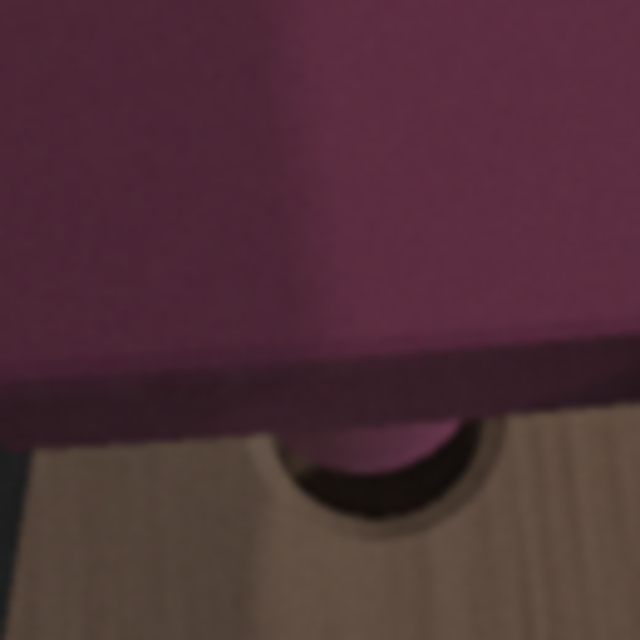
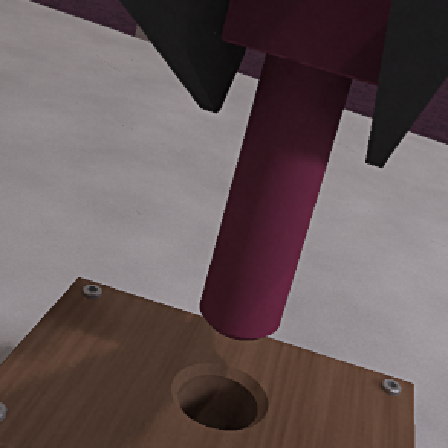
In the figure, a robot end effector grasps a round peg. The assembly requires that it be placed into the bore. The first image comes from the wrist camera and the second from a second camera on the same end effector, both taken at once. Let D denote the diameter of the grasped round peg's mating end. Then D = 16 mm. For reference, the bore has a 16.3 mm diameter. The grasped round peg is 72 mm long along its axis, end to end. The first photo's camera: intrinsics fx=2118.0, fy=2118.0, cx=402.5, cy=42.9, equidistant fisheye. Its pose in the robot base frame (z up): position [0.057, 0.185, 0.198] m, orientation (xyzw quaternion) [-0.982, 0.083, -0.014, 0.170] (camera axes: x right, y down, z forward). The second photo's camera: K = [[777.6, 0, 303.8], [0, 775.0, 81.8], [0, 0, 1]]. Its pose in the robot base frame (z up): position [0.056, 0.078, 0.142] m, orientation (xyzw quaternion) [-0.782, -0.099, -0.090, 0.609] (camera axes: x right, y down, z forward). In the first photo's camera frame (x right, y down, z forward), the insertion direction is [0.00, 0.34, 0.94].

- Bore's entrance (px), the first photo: (375, 409)
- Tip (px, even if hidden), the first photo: (362, 358)
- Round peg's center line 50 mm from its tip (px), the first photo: (340, 138)
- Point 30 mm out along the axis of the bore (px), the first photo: (369, 325)
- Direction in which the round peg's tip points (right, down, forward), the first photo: [0.00, 0.34, 0.94]
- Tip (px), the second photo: (237, 321)
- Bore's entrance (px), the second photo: (220, 394)
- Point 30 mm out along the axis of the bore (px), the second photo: (257, 261)
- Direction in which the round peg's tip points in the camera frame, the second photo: [-0.26, 0.93, 0.24]
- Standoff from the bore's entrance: 16 mm
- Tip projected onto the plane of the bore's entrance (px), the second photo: (218, 391)
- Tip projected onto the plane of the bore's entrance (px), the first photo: (366, 400)

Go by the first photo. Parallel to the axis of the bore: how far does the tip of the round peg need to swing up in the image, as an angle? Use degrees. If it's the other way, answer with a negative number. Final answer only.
0

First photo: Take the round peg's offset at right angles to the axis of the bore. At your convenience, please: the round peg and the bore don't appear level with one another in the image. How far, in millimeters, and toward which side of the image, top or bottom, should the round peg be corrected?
Toward the bottom, 1 mm

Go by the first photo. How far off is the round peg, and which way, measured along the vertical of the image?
1 mm toward the top

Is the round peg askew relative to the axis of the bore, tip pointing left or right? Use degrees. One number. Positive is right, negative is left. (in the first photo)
0

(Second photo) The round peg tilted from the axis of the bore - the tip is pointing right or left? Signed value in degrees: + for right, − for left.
0
